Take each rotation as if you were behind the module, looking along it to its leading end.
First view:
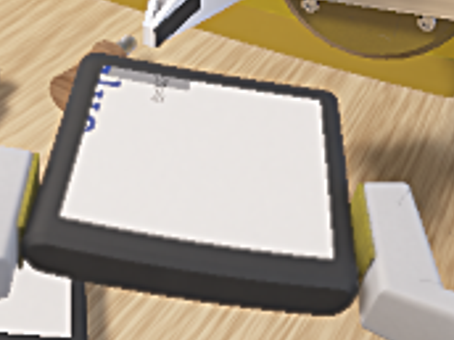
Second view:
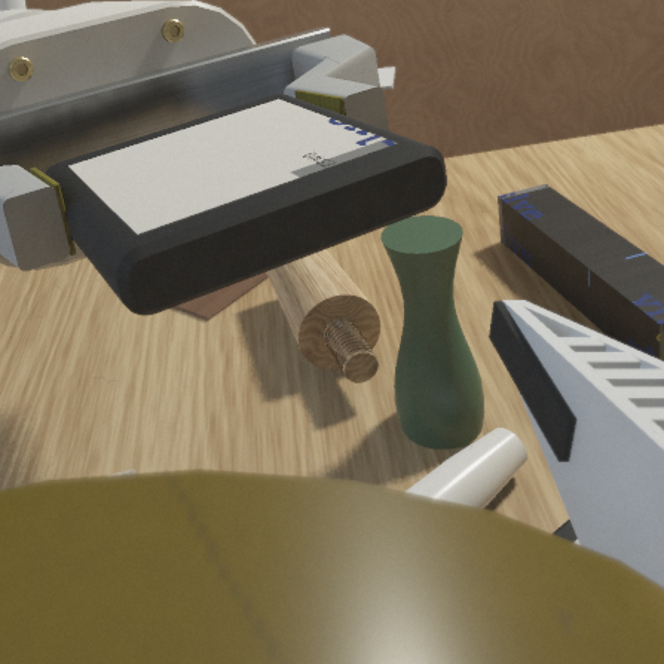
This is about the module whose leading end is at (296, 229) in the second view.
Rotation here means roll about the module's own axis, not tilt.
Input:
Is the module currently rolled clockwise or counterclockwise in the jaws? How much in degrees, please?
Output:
clockwise, 2°
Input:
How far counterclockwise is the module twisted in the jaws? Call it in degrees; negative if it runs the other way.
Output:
-2
